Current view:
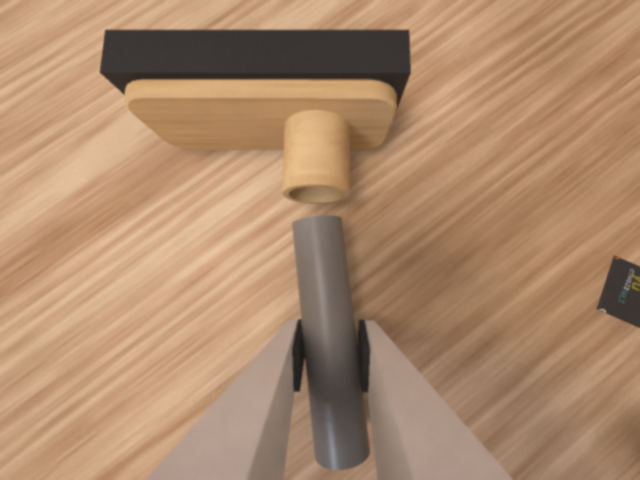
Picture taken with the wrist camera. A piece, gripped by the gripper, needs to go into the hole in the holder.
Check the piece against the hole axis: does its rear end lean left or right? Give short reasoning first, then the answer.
Tip at [317, 221]
50 mm back along its center line: [333, 369]
If it were straight, that would be at [315, 370]
The difference has a component of 18.2 px right
At about 3.03 px/mm, that's 18.2 / 3.03 = 6.0 mm
Its rear end leans asin(6.0 / 50) = 7° that way, so its tip points left
=> right
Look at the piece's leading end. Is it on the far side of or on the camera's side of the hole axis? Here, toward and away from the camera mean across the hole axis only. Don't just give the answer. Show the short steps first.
Tip at [317, 221], hole at [316, 195]
Gap along the axis ≈ 7.2 mm
Pushed straight in, it lands at [317, 201]
Its miss has a component of 6.3 px away from the camera
Scale that way ≈ 0.81 px/mm
Offset = 6.3 / 0.81 = 7.8 mm
=> far side
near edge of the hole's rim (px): [316, 186]
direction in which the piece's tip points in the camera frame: [-0.11, -0.98, 0.13]
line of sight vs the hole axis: 73°
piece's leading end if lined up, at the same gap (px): [315, 216]
